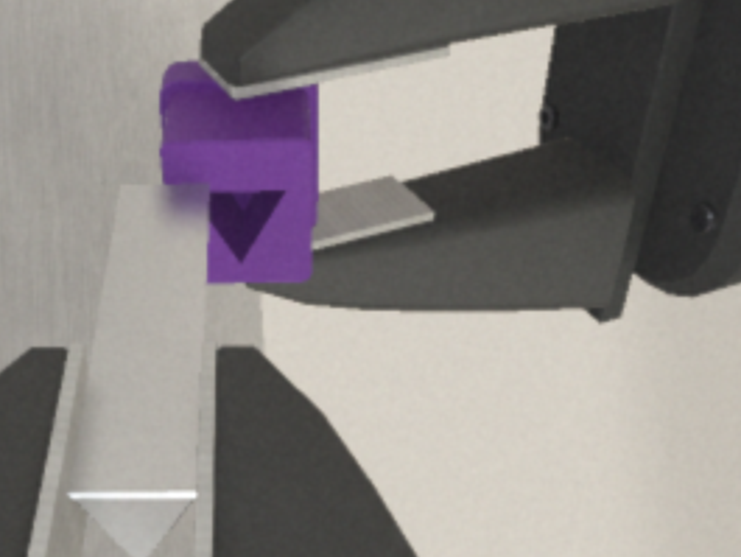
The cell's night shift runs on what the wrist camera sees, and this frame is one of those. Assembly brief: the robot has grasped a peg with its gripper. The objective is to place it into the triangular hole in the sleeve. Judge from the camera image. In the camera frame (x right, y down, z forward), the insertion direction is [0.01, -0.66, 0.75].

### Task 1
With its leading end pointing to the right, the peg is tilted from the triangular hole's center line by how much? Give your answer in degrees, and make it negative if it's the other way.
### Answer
-1.8
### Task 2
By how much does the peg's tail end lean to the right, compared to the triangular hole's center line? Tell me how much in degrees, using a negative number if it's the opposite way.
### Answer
1.8
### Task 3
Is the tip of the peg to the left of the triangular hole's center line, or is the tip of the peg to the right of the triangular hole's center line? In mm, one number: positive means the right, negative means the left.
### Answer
-10.0
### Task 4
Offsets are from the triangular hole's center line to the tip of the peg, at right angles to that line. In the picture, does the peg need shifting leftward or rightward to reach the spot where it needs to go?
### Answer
It needs shifting rightward.
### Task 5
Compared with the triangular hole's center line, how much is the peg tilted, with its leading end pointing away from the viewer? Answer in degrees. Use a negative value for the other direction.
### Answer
-0.4
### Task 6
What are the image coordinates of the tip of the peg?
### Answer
[166, 206]
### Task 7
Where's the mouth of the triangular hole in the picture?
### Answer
[238, 216]
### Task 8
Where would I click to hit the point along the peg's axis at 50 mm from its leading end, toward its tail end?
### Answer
[142, 459]
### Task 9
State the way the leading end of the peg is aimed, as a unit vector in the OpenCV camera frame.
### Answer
[-0.02, -0.67, 0.74]
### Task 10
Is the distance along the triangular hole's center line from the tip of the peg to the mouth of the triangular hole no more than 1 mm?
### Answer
yes
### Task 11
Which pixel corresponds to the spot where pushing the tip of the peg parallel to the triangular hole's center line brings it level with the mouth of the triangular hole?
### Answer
[166, 205]
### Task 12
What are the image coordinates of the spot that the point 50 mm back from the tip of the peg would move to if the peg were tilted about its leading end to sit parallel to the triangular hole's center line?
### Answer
[126, 455]
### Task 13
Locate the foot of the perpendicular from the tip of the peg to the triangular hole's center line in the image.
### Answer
[238, 217]
